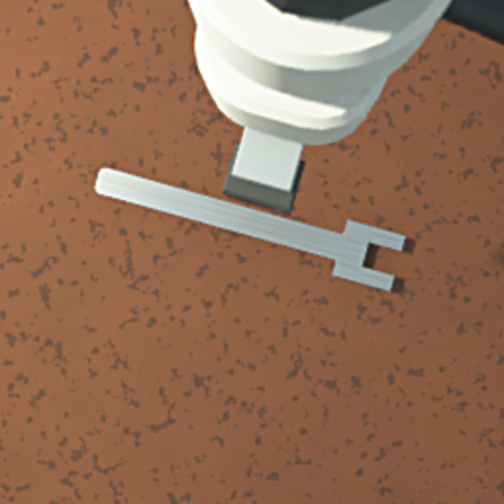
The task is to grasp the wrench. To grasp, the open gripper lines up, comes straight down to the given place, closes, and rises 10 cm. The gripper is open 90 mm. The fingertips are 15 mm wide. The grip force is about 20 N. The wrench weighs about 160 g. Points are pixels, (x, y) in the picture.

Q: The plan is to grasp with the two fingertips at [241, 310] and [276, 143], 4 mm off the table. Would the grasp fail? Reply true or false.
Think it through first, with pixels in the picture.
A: Way in: clear.
The fingers overlap it by 4 mm from their tips.
Width at the pads: 14 mm
Once gripped, the pads press on it head-on.
Weight: about 160 g
Center of mass: [261, 225], 1 mm horizontally from the middle of where it's gripped
The pads can hold that.
Answer: false
